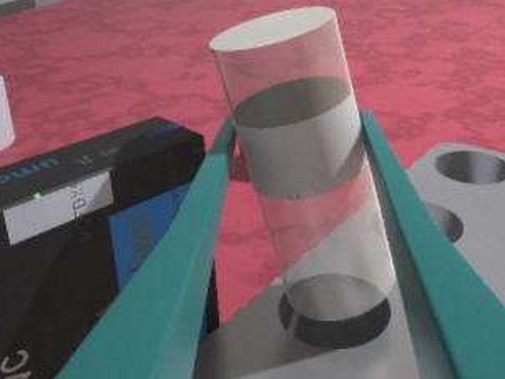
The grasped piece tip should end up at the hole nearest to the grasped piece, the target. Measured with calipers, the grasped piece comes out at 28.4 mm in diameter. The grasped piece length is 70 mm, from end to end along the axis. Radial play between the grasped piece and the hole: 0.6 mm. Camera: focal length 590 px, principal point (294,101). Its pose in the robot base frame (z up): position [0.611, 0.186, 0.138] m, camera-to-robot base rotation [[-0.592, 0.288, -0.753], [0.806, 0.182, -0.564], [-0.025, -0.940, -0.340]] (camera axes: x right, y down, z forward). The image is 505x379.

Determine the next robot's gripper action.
Swing the grasped piece's back end 13 degrees right, pivoting on its leading end. Move the grasped piece 2 mm left and 1 mm towards the camera. Then slide it straight in.
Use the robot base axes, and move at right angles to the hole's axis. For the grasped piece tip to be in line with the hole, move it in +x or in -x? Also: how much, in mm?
2 mm +x
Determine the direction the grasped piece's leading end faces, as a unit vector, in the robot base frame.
[-0.14, 0.17, -0.98]
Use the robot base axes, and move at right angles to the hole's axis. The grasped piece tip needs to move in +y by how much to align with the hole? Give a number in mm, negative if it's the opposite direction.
-1
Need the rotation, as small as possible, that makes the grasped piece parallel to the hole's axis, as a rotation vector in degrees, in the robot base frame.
[-10, -8, 0]
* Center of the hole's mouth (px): (334,308)
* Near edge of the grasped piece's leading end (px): (341,319)
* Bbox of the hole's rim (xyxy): [278, 273, 390, 349]
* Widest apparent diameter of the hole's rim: 113 px
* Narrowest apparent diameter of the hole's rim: 75 px
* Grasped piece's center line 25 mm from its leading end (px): (319,202)
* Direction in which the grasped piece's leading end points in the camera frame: [0.24, 0.91, 0.34]
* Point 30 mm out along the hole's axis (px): (333,207)
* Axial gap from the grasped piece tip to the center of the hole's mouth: 7 mm
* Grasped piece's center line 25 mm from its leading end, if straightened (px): (341,199)
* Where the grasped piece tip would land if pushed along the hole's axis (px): (341,305)
